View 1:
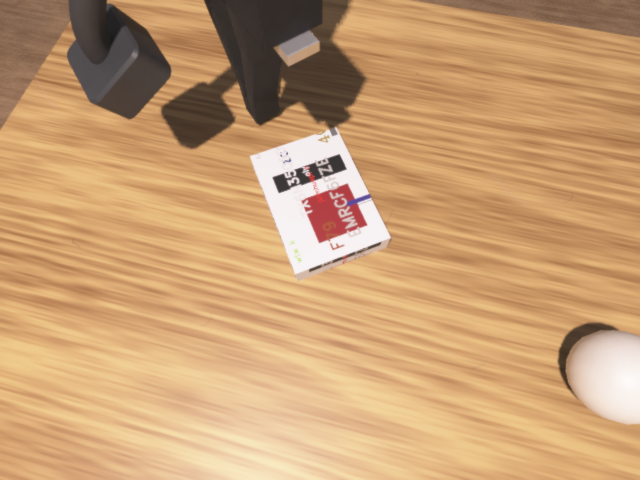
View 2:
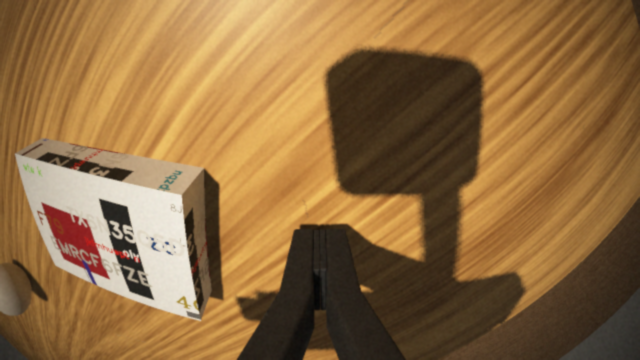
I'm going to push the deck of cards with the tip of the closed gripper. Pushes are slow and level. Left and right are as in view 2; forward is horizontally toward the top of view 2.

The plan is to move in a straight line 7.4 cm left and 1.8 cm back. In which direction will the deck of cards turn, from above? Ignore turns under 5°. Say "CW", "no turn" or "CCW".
CW

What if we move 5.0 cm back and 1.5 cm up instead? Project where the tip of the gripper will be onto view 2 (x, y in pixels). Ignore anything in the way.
(320, 356)
